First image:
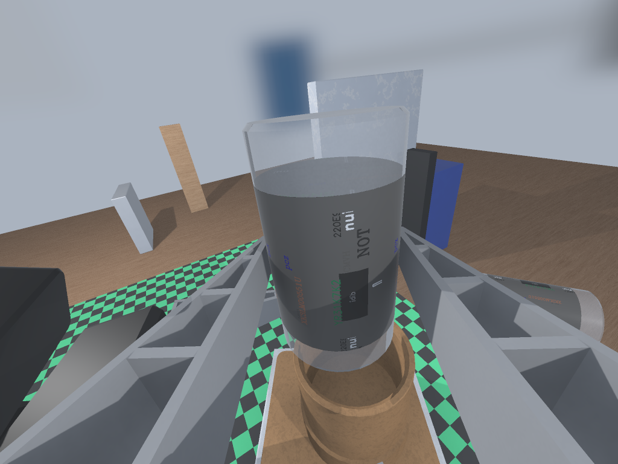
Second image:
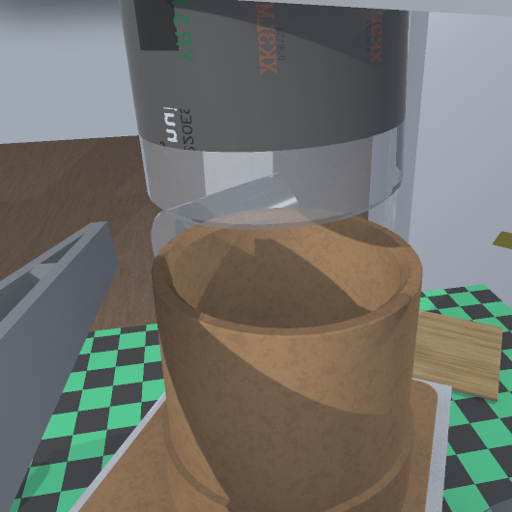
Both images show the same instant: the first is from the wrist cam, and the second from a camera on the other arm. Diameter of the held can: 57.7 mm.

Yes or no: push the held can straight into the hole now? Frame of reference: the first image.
No. Tilt the held can's rear end 2.6° to the near side, pivoting on its lower end. Shift the held can 7.1 mm right. Then slide it straight in.
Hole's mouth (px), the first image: (351, 348)
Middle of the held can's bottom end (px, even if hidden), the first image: (337, 323)
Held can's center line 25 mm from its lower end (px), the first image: (334, 287)
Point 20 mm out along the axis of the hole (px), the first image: (350, 325)
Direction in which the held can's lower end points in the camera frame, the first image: [0.10, 0.89, 0.45]
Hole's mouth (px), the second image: (285, 256)
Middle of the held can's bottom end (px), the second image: (275, 184)
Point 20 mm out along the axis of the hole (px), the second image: (285, 184)
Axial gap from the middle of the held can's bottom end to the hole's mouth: 22.4 mm
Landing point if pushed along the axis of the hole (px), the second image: (276, 269)
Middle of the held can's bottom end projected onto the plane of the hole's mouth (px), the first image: (339, 349)
